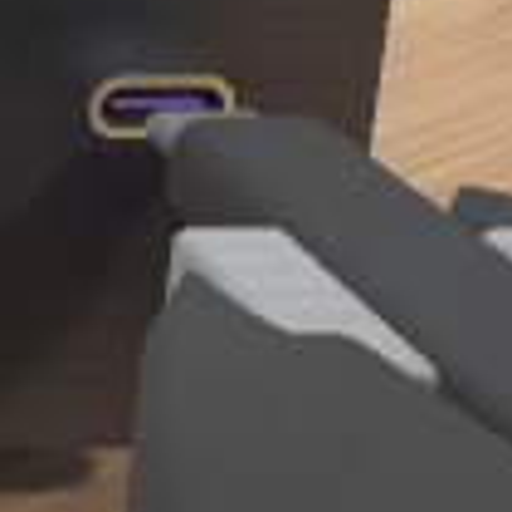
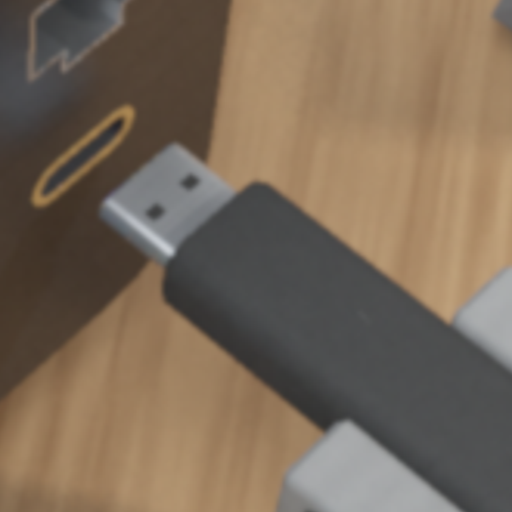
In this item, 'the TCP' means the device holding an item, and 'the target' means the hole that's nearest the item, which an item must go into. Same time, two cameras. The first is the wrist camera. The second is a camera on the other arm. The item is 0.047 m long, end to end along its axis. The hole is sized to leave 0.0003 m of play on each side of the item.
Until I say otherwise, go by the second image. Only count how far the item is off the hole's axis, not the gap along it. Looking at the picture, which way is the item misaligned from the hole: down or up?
Up
